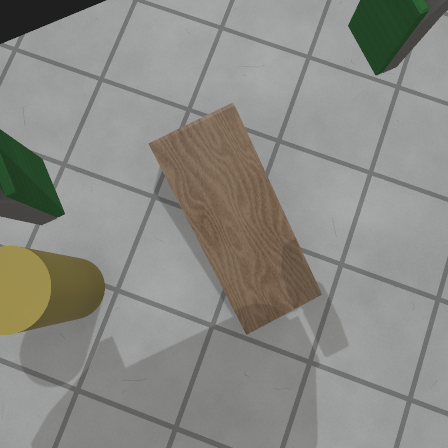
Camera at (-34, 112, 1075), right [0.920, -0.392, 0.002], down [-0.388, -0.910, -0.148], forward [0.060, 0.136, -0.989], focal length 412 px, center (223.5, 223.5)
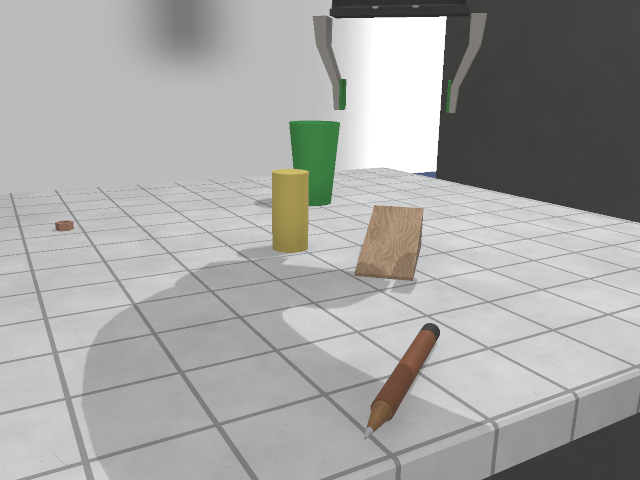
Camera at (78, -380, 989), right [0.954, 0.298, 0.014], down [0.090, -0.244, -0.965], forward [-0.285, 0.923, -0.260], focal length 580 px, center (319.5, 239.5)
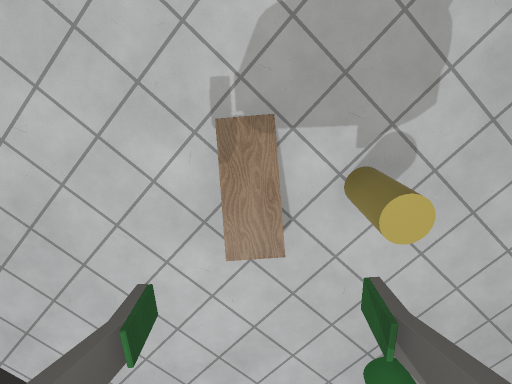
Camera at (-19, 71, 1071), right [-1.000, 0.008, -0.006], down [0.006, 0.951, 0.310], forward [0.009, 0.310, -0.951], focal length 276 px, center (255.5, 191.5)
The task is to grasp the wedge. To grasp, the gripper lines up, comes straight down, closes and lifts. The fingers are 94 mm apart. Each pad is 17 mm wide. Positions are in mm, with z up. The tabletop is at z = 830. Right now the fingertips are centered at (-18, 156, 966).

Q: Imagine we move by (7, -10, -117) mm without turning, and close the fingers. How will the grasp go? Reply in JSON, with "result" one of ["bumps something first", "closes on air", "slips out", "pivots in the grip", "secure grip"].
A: {"result": "secure grip"}
